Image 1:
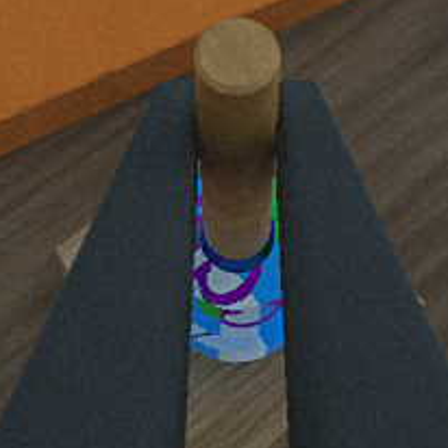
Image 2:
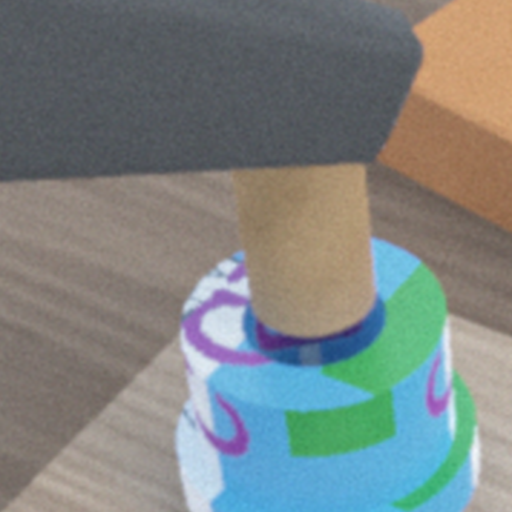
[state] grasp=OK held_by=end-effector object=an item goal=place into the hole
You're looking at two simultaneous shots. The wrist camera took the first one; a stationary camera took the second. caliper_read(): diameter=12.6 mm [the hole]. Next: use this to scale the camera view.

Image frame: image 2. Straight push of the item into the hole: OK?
Yes. It's lined up and straight, so slide it straight in.
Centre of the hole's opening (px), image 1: (236, 232)
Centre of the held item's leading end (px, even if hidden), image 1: (237, 226)
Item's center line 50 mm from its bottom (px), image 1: (237, 62)
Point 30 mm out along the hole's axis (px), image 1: (237, 145)
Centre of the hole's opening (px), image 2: (314, 318)
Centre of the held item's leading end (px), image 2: (314, 300)
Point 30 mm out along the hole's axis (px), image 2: (279, 32)
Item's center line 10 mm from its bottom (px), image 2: (303, 210)
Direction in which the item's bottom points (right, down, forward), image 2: [0.02, 0.71, 0.71]
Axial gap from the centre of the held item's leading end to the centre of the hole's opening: 2.0 mm
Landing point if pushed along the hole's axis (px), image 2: (316, 317)
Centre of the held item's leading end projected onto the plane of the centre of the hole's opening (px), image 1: (236, 231)
